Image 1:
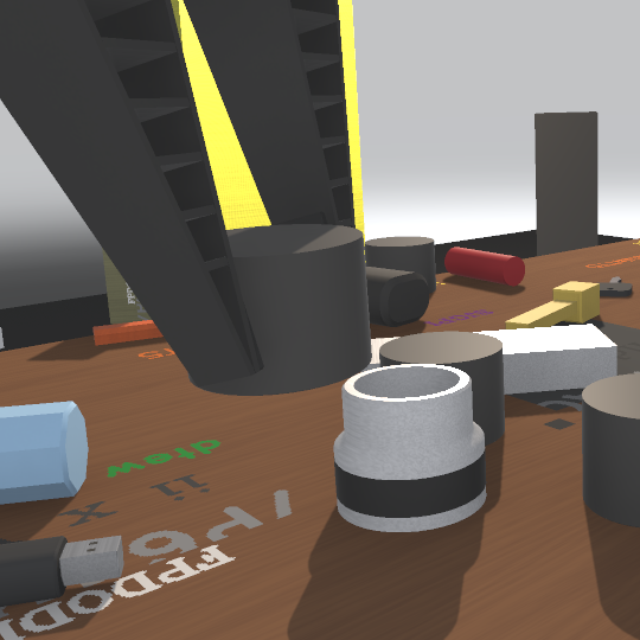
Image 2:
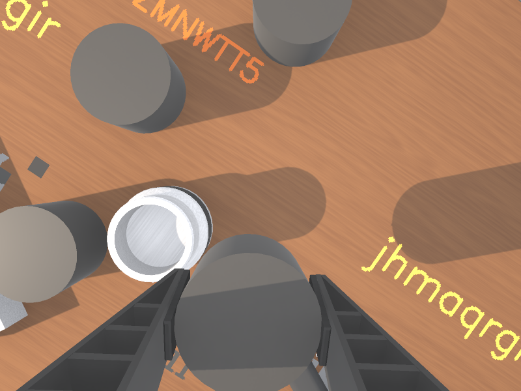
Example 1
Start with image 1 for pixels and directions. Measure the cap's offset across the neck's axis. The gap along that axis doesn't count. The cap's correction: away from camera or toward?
Away from the camera.
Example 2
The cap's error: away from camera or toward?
Toward the camera.
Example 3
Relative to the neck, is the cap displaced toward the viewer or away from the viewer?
Toward the viewer
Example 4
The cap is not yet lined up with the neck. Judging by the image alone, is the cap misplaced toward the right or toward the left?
Toward the left
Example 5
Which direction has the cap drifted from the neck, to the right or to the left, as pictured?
It has drifted to the left.
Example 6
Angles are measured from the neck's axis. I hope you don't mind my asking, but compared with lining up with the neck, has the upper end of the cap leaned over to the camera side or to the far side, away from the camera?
Camera side
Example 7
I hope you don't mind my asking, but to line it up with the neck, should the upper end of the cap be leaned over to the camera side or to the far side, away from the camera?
Far side
